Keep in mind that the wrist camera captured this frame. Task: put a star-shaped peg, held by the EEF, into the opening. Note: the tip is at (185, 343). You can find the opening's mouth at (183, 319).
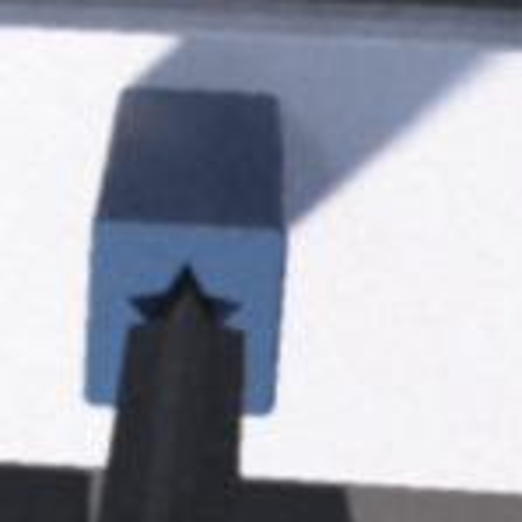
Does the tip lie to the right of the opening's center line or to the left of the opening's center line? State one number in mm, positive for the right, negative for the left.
0
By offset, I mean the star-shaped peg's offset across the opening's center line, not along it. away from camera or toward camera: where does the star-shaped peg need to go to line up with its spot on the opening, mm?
away from camera, 8 mm
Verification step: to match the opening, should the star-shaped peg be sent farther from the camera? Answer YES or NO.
YES
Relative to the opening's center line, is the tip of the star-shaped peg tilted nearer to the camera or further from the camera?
Nearer
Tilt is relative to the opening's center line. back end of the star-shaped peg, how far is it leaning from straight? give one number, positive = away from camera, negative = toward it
+2°
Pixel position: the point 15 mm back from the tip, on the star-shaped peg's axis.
(177, 433)
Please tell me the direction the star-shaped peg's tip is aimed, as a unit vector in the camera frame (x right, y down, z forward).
[0.12, -0.42, 0.90]
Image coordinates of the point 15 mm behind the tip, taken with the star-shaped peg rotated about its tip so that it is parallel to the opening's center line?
(180, 425)
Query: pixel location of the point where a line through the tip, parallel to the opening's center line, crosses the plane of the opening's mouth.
(193, 216)
